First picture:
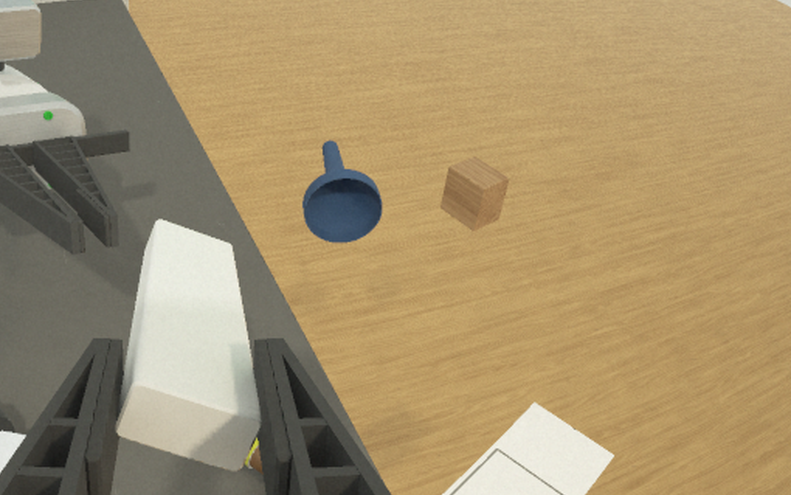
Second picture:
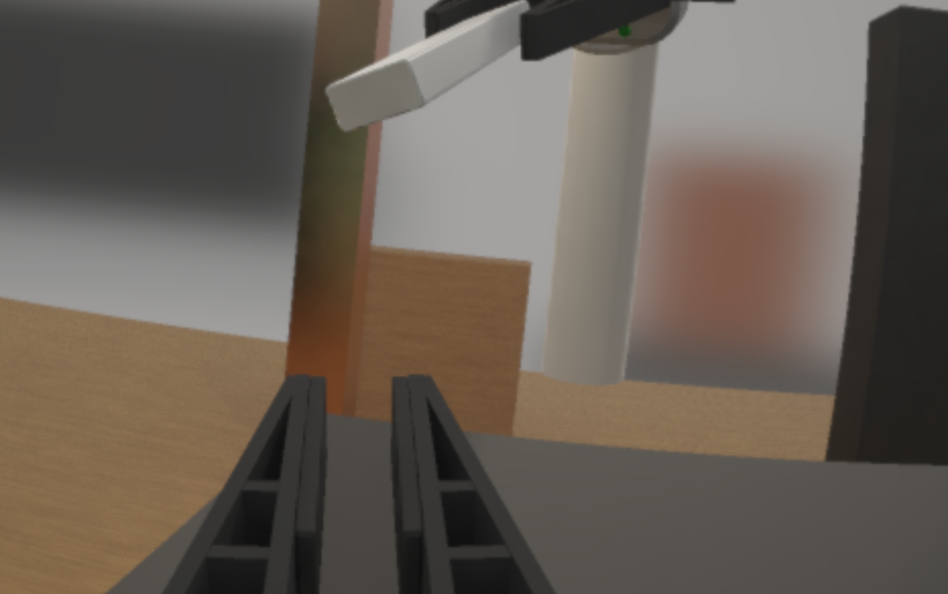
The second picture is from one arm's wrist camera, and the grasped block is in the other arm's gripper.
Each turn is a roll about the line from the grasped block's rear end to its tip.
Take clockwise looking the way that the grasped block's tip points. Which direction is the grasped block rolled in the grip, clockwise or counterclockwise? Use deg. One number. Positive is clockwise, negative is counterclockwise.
20

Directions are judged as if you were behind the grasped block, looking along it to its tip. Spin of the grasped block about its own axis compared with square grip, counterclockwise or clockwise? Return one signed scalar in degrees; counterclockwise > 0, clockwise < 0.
-20

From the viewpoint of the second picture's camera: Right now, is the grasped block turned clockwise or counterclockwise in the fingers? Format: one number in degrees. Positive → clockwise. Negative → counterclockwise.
-20

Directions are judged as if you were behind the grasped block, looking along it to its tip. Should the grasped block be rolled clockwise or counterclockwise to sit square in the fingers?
counterclockwise
